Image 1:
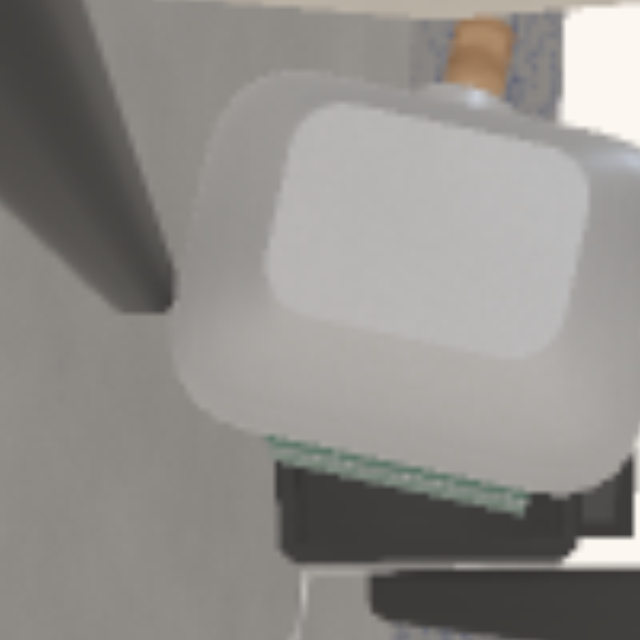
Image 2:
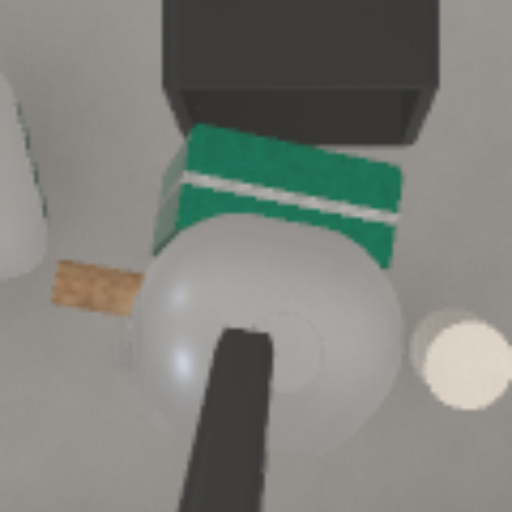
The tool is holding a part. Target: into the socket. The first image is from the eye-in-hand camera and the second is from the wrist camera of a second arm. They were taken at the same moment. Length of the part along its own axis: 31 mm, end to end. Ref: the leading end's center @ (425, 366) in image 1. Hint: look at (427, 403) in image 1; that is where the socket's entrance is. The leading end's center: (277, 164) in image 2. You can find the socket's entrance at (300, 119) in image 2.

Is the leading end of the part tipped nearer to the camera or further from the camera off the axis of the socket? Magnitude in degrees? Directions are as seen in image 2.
further, 1.2°
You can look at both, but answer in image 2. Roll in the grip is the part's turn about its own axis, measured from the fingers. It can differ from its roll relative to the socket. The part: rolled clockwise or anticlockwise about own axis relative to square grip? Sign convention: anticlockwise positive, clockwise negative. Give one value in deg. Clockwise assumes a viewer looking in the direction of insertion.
-12.0
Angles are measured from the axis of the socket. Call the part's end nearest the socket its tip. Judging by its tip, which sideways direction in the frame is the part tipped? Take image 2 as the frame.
Right
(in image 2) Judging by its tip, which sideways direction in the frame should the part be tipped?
Left
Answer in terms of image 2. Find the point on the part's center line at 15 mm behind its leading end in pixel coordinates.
(256, 298)
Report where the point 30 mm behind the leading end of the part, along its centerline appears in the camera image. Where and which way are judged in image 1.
(427, 236)
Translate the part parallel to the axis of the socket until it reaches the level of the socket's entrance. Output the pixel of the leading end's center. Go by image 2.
(277, 119)
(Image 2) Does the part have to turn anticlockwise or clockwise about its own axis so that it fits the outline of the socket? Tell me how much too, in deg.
anticlockwise, 13.1°
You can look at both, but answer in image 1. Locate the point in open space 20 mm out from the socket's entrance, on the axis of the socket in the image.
(423, 369)
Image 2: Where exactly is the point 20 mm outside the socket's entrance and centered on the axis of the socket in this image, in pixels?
(300, 300)
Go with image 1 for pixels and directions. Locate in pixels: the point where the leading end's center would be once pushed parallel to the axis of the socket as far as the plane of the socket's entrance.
(426, 374)
